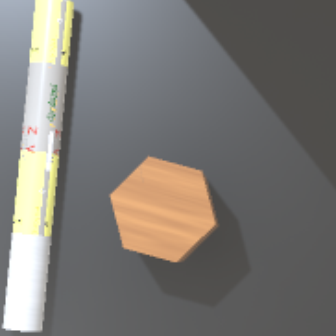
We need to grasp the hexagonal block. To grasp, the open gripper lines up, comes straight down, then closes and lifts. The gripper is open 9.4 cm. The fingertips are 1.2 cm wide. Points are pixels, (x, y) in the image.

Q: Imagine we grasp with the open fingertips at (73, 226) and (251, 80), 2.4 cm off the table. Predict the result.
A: A finger catches its edge, and pushes it aside.
